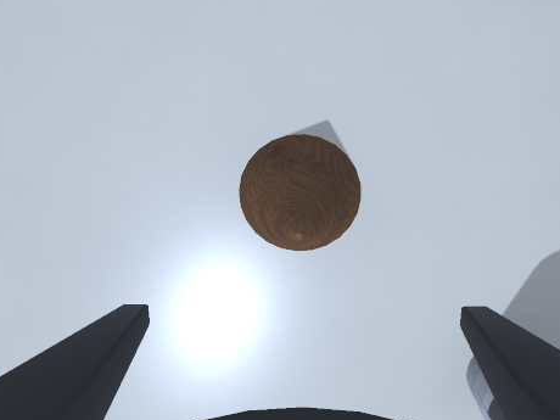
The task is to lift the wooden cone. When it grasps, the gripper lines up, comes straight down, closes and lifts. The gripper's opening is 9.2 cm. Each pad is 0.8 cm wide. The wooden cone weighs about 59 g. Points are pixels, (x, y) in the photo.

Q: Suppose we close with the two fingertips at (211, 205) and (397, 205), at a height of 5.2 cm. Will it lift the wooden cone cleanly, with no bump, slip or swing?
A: No
